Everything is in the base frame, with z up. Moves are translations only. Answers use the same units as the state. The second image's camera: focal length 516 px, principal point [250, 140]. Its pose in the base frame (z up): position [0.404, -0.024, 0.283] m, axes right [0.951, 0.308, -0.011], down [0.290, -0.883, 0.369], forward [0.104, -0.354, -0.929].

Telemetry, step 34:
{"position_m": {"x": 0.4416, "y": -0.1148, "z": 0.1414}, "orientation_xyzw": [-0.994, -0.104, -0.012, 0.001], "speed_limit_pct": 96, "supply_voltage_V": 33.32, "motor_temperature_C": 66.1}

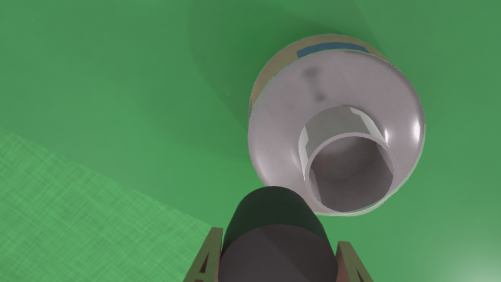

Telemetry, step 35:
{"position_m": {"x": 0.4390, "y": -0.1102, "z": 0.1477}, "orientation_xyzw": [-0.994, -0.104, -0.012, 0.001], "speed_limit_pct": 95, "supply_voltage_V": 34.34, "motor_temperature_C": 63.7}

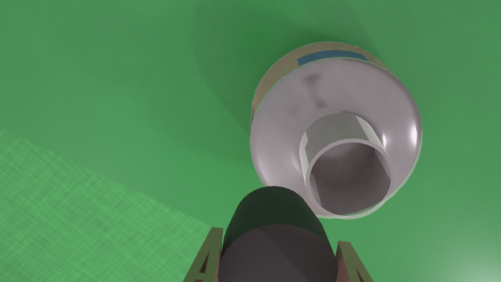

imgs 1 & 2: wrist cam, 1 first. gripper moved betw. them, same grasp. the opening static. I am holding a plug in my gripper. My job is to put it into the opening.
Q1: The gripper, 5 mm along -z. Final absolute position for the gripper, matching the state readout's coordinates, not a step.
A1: {"x": 0.4390, "y": -0.1102, "z": 0.1427}

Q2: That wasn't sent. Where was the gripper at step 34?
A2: {"x": 0.4416, "y": -0.1148, "z": 0.1414}
